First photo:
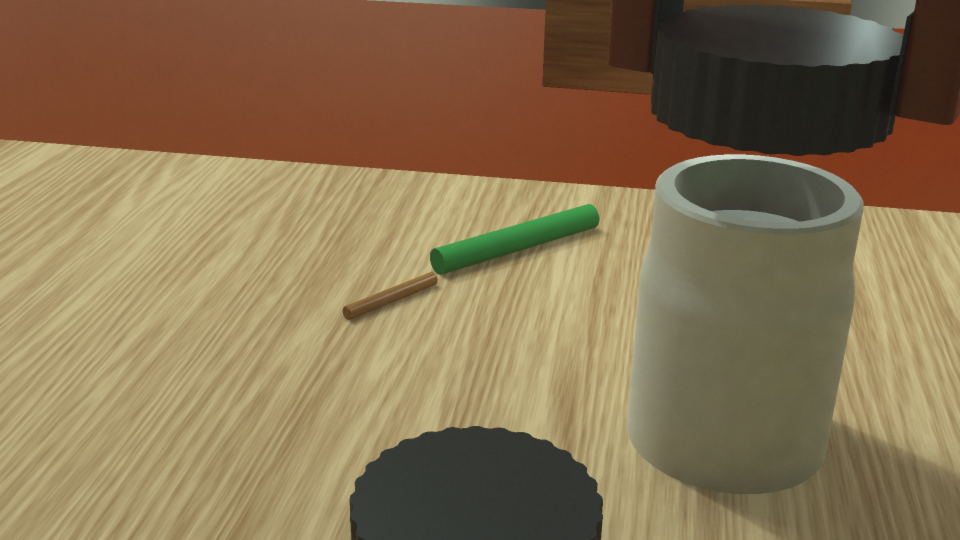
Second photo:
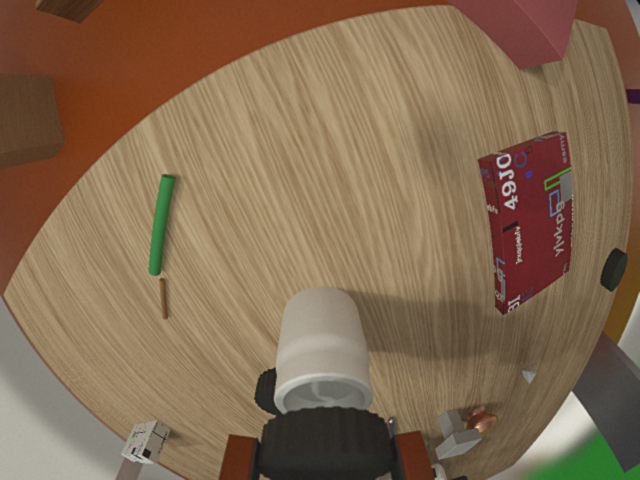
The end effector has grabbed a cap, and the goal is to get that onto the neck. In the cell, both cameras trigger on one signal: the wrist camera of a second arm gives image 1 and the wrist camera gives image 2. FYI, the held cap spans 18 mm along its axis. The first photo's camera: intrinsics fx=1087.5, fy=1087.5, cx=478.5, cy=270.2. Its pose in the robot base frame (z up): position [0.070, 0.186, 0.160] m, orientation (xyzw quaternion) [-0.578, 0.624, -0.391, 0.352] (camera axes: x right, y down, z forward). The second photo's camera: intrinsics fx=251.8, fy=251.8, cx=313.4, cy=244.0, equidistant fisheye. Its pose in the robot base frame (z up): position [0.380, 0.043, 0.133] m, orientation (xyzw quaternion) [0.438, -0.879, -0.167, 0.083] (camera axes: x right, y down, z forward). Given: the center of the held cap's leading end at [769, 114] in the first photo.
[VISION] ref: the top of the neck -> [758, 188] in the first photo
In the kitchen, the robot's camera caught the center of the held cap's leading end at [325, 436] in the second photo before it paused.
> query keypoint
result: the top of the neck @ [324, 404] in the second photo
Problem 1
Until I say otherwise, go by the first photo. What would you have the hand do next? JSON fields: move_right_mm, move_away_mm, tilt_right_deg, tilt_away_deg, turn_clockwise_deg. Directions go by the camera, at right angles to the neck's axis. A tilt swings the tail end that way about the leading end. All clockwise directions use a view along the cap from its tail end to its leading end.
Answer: {"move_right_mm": -0.1, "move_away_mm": -0.4, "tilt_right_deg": 0, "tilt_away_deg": 0, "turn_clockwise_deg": 0}
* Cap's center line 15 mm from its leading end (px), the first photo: [778, 47]
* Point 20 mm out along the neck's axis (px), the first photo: [769, 104]
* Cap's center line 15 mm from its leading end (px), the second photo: [326, 467]
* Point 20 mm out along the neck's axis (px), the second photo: [325, 441]
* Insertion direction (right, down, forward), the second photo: [0.00, -0.37, 0.93]
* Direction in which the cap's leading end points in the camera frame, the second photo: [0.00, -0.37, 0.93]
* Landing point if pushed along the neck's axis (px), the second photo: [324, 403]
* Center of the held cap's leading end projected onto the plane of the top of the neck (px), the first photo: [759, 187]
